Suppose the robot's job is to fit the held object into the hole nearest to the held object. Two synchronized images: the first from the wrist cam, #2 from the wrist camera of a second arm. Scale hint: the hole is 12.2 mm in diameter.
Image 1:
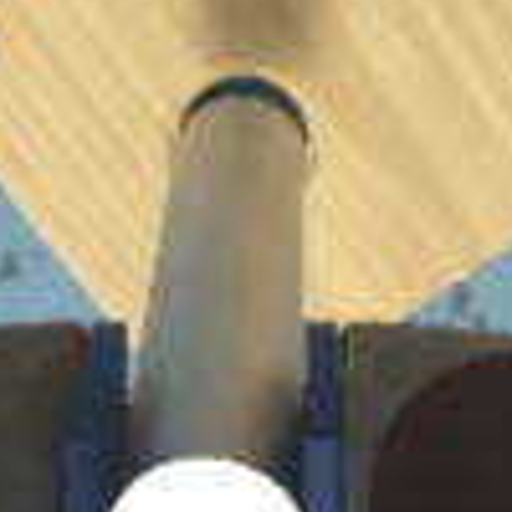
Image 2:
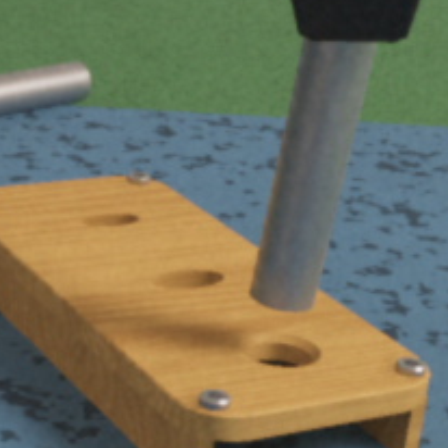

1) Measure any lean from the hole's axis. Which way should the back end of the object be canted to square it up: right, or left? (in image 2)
It should be canted left.
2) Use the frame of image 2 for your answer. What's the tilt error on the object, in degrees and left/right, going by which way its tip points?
5° left
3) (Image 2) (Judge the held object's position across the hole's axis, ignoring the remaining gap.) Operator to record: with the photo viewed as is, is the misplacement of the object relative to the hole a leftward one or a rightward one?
Leftward
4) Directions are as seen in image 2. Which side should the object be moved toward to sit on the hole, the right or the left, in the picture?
right
